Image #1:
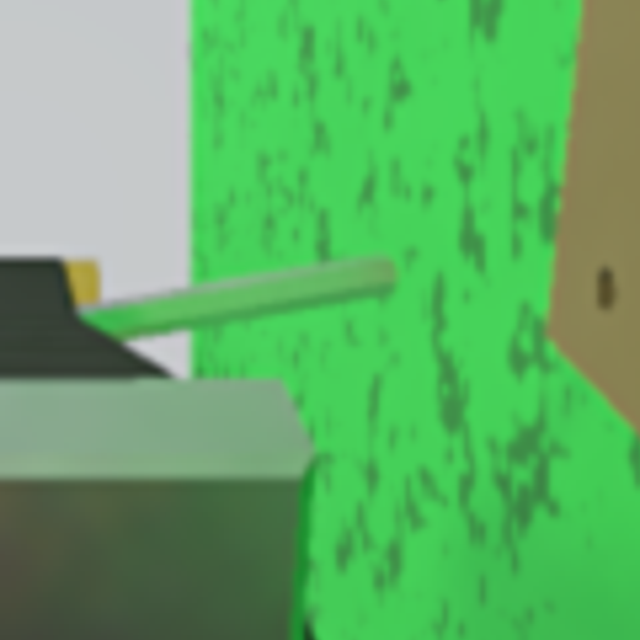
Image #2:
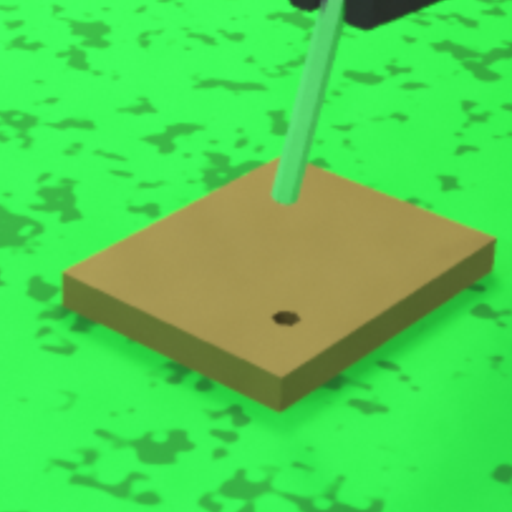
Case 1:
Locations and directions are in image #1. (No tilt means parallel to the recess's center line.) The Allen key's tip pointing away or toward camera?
away

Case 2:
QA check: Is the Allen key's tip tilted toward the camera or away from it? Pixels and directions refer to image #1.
The tip is tilted 5° away from the camera.

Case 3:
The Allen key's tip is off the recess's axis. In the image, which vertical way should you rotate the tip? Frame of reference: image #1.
Down

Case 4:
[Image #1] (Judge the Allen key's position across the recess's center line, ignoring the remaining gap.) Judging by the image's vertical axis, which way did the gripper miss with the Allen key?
Up

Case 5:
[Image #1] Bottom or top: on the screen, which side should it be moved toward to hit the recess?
bottom
